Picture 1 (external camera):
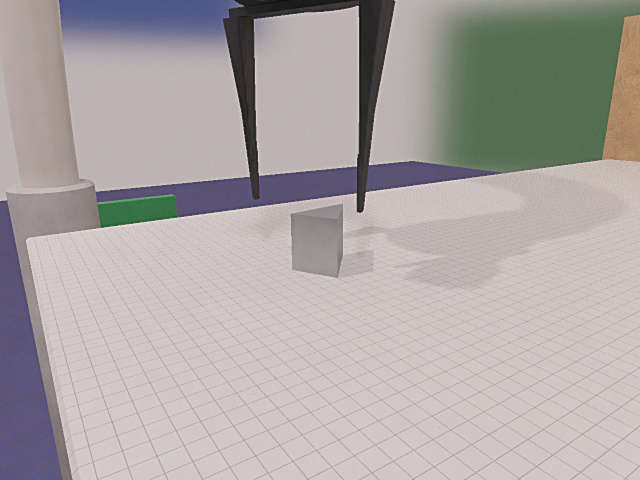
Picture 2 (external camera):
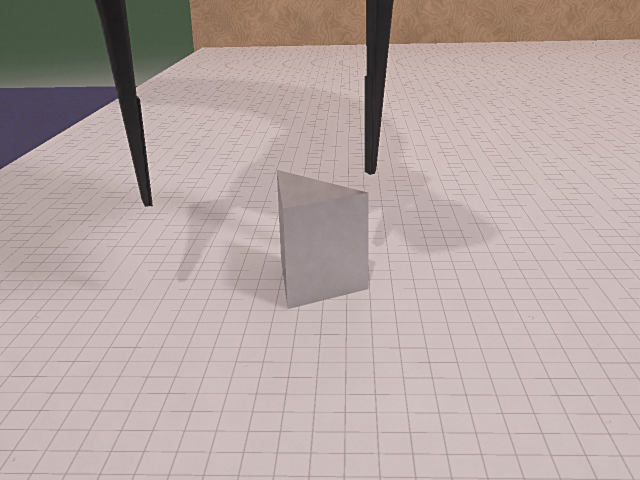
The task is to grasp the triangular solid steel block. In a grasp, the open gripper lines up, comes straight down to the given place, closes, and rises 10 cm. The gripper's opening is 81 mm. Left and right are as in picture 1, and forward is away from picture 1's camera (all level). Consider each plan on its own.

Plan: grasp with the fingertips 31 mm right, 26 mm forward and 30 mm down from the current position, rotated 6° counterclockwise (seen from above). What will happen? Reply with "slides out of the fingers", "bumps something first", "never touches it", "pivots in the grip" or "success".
never touches it

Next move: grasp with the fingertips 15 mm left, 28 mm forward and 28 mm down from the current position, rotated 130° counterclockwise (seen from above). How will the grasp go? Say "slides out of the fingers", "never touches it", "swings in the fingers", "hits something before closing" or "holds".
hits something before closing

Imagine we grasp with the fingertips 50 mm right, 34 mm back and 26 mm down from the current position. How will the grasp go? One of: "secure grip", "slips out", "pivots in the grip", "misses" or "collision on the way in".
collision on the way in
